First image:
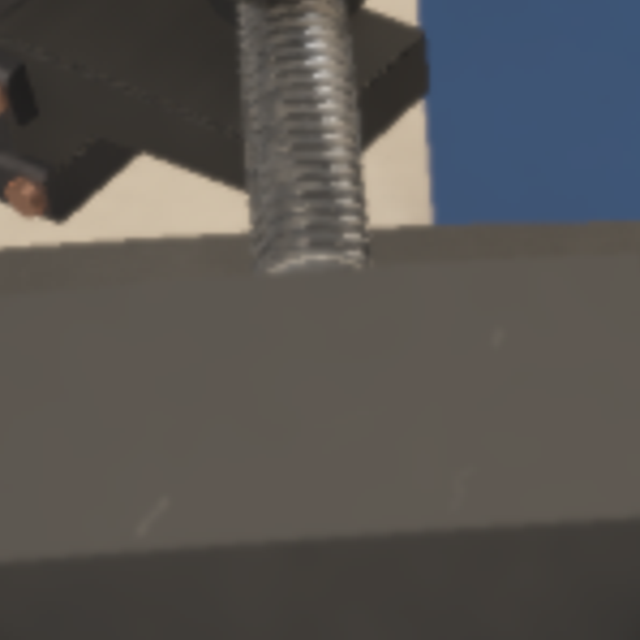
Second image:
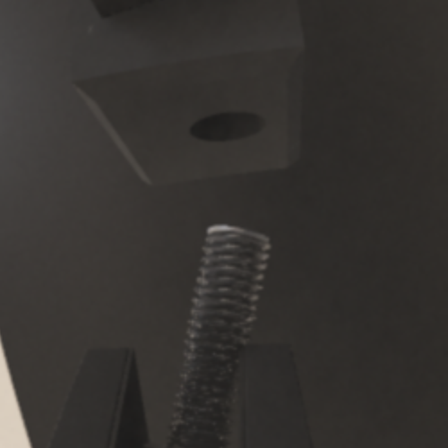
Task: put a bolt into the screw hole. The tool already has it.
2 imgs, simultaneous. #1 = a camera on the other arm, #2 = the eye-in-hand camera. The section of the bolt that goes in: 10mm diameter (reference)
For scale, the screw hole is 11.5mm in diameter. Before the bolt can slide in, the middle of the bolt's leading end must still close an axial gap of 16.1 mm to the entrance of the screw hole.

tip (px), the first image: (315, 294)
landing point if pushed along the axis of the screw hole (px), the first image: (321, 438)

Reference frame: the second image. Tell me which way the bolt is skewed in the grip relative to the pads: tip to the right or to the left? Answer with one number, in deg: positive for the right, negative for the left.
12
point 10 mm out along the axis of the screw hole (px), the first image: (264, 351)
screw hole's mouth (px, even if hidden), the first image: (265, 444)
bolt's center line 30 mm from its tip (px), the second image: (200, 430)
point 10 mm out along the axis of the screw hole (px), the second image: (234, 189)
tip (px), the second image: (239, 234)
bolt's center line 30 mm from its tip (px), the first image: (292, 11)
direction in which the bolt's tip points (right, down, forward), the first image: [0.12, 0.94, -0.31]
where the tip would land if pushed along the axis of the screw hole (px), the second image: (228, 137)
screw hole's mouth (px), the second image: (227, 127)

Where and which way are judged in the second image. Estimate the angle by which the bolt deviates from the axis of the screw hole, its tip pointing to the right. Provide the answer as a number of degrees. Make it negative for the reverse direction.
18

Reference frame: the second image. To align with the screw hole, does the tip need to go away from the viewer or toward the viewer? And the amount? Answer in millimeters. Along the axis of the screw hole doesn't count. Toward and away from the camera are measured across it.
toward, 4 mm

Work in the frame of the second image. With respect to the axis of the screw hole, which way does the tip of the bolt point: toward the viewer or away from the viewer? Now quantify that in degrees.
away, 1°

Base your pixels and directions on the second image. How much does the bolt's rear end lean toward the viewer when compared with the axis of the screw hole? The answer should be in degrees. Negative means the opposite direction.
1
